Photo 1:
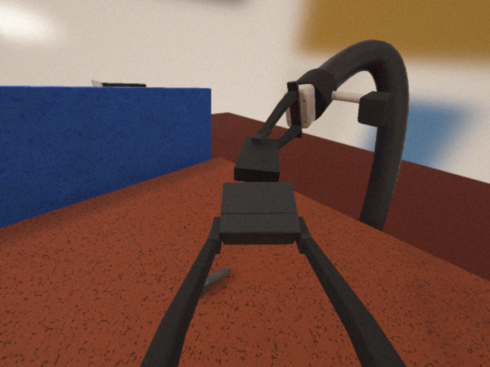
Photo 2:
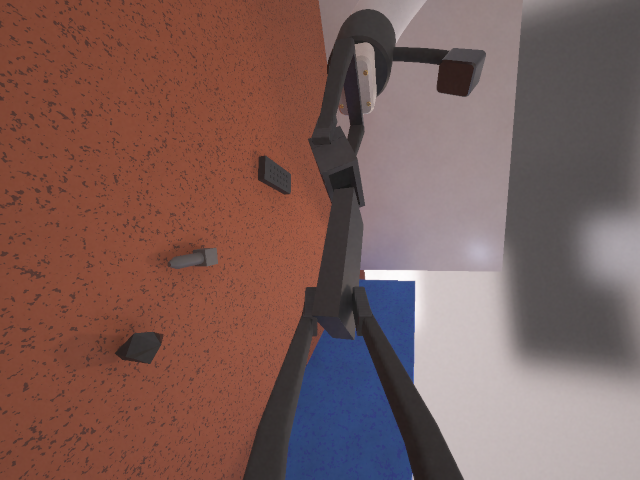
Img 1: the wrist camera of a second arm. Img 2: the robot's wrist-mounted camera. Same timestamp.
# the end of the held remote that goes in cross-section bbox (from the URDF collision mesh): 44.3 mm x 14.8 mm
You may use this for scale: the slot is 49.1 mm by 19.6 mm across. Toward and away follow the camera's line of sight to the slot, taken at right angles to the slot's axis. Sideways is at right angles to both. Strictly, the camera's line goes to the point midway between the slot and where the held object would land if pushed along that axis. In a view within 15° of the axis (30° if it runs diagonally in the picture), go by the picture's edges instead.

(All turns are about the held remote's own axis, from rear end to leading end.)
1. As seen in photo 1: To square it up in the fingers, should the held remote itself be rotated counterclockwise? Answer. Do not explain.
Yes

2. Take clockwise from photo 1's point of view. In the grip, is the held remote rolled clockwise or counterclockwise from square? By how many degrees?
Clockwise, 17.0 deg

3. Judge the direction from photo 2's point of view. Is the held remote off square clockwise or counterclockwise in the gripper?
Counterclockwise
